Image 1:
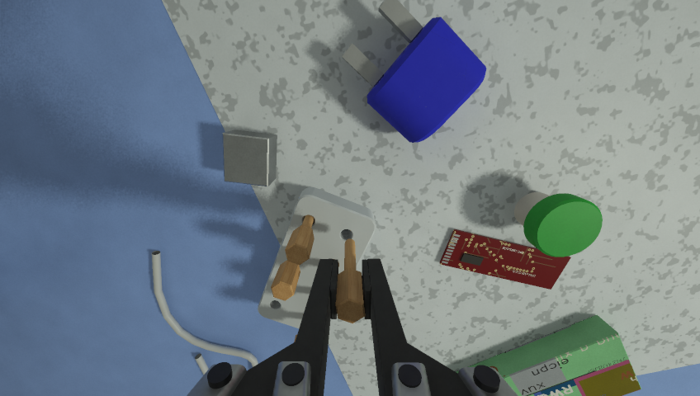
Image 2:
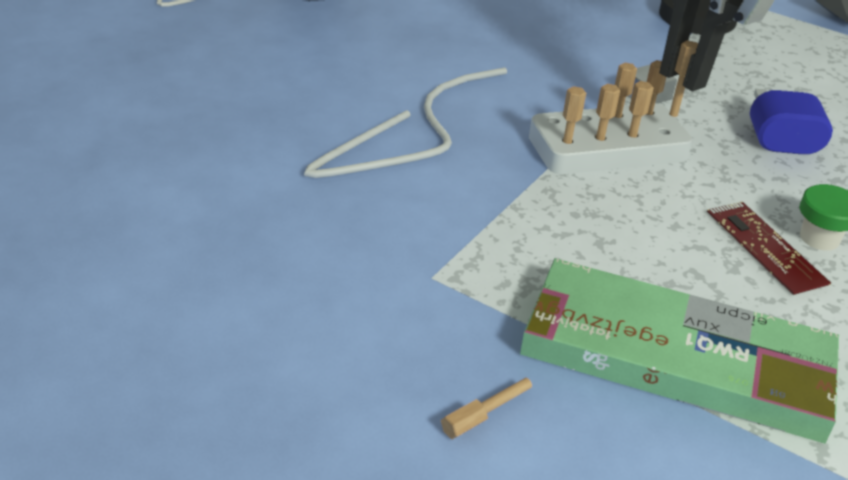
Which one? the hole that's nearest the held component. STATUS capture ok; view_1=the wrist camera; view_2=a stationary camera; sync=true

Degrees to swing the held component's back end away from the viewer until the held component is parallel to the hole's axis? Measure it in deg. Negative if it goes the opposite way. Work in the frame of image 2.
0

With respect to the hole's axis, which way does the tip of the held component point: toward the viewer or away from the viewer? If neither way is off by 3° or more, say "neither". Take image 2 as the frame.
neither

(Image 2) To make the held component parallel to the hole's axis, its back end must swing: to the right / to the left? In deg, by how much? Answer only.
0°
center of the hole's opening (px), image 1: x=346, y=235
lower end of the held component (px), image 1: x=349, y=243
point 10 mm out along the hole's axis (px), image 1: x=346, y=245
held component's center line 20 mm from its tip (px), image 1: x=350, y=268
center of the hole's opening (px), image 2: x=664, y=131
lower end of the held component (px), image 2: x=673, y=114
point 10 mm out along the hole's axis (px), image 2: x=668, y=115
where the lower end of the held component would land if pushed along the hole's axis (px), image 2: x=669, y=131
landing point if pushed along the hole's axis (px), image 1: x=349, y=232
